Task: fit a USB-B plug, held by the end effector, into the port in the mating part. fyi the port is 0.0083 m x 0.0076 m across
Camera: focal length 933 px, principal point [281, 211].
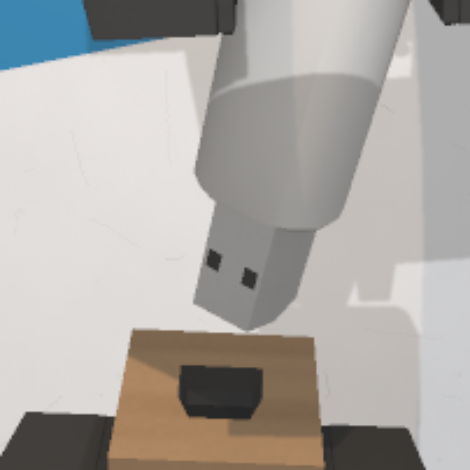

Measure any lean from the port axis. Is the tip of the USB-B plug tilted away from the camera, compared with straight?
Yes
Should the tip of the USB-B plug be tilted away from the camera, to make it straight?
No
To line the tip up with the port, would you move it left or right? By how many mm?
1.3 mm left
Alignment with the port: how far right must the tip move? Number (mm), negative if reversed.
-1.3
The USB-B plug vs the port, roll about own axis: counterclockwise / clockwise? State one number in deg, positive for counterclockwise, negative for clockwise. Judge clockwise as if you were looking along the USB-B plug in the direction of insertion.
-28
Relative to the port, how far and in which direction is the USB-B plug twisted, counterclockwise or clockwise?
It's twisted 28° clockwise.
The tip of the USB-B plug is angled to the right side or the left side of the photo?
It is angled to the left side.
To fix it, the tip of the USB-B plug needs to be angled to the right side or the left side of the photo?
It needs to be angled to the right side.
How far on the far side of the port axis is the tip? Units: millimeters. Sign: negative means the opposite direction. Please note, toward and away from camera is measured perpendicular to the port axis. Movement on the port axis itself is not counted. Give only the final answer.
-0.9
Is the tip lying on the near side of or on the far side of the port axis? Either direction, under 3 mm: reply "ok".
ok
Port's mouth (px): [220, 391]
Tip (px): [239, 299]
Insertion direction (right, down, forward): [-0.07, 0.86, 0.50]
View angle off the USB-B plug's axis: 51°
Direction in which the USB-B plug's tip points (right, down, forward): [-0.22, 0.80, 0.55]
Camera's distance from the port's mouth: 9.3 cm
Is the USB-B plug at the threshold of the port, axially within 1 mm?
No
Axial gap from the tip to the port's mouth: 11.8 mm
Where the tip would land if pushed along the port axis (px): [233, 398]
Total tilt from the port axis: 9°
